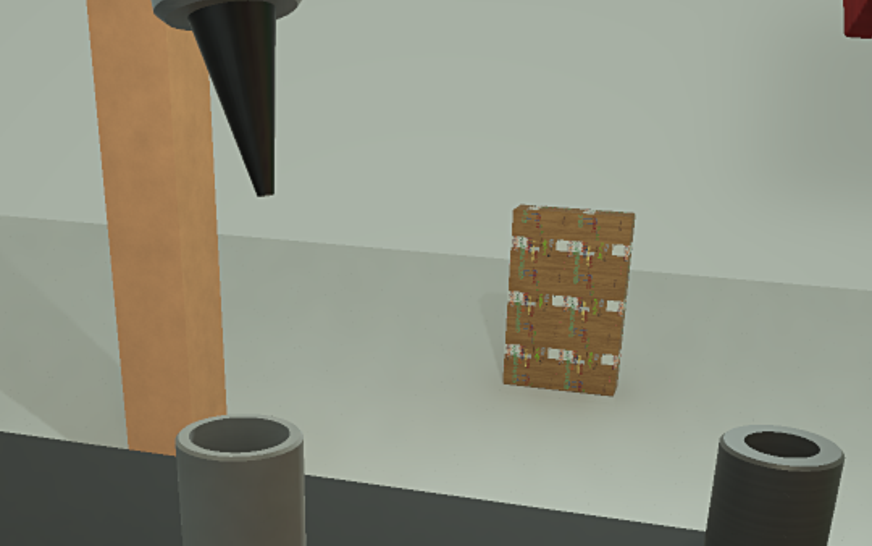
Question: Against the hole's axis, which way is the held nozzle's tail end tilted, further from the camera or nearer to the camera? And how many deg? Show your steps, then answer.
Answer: If it were straight, the held nozzle would be seen about 82° from end-on
It's seen about 95° from end-on
Its tail end leans 95 - 82 = 13° further from the camera, so its lower end points nearer to the camera
Answer: 13° further
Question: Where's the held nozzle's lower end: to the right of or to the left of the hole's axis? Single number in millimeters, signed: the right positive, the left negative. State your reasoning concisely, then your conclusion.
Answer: Lower end at [265, 195], hole at [239, 434]
Gap along the axis ≈ 27.6 mm
Pushed straight in, it lands at [273, 425]
Its miss has a component of 34.1 px to the right
Scale that way ≈ 8.35 px/mm
Offset = 34.1 / 8.35 = 4.1 mm
Answer: 4.1
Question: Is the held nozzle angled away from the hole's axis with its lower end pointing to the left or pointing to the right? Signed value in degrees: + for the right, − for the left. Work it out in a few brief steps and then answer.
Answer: Lower end at [265, 195]
10 mm back along its center line: [248, 103]
If it were straight, that would be at [262, 101]
The difference has a component of 14.0 px to the left
At about 9.27 px/mm, that's 14.0 / 9.27 = 1.5 mm
Its tail end leans asin(1.5 / 10) = 9° that way, so its lower end points to the right
Answer: 9
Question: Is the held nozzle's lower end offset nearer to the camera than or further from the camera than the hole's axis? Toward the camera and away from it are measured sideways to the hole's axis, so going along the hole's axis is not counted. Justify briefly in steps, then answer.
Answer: Lower end at [265, 195], hole at [239, 434]
Gap along the axis ≈ 27.6 mm
Pushed straight in, it lands at [273, 425]
Its miss has a component of 7.2 px further from the camera
Scale that way ≈ 2.89 px/mm
Offset = 7.2 / 2.89 = 2.5 mm
Answer: Further
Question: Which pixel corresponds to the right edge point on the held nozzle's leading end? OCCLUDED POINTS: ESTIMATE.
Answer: [274, 194]
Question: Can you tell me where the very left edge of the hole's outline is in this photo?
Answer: [188, 435]
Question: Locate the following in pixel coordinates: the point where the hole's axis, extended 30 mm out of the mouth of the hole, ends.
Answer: [227, 175]
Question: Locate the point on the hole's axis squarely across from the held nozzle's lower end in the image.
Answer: [228, 198]
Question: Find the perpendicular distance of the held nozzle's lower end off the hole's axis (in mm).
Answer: 4.8
